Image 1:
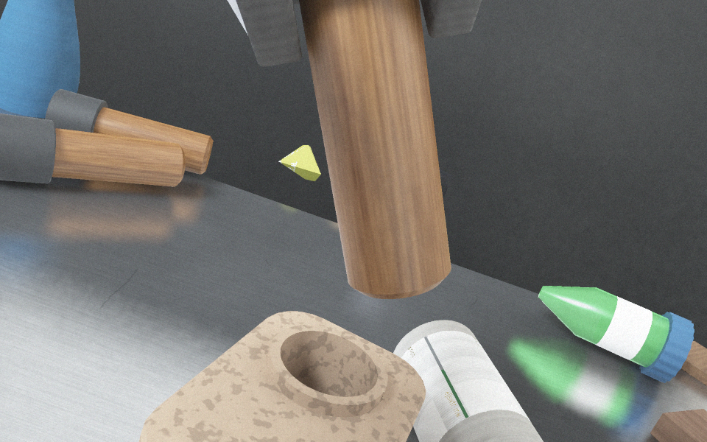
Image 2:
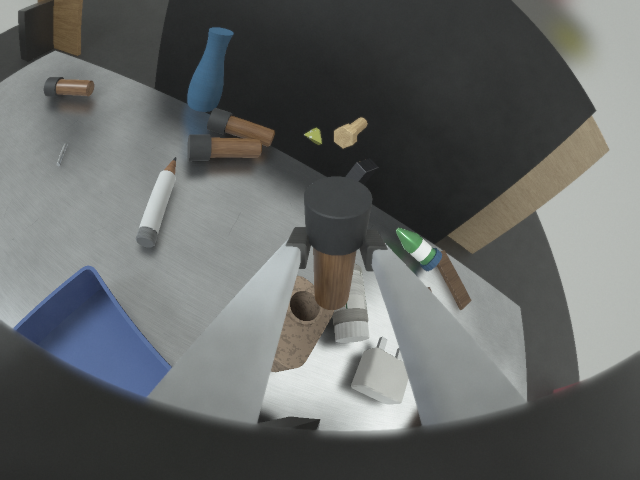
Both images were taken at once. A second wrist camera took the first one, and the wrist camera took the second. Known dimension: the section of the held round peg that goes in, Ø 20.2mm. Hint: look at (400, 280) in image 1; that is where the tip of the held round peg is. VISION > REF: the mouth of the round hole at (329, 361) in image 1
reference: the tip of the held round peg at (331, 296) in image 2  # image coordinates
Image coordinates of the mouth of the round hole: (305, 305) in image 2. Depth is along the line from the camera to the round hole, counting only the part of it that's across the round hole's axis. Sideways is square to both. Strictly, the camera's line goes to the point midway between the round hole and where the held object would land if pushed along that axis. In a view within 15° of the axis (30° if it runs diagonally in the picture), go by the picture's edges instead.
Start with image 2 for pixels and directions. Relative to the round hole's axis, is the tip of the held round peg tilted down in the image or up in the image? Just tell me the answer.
Down

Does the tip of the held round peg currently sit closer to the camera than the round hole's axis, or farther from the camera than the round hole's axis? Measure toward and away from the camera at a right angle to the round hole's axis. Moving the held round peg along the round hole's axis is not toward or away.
Farther

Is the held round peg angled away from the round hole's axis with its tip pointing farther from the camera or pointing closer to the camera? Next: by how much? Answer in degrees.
14° farther
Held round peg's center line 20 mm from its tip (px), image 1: (385, 181)
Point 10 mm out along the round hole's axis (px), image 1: (344, 321)
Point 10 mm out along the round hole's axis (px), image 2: (311, 300)
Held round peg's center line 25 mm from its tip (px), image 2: (333, 271)
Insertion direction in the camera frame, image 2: [-0.44, 0.50, 0.75]
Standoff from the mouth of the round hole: 21.1 mm
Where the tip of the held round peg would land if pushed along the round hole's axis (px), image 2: (316, 307)
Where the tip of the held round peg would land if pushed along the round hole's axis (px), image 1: (366, 366)

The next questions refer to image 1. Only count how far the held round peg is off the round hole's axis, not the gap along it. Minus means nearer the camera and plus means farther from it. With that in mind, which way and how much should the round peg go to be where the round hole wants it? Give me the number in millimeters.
-3.2 mm

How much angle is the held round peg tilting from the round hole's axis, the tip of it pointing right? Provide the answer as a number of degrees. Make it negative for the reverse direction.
27
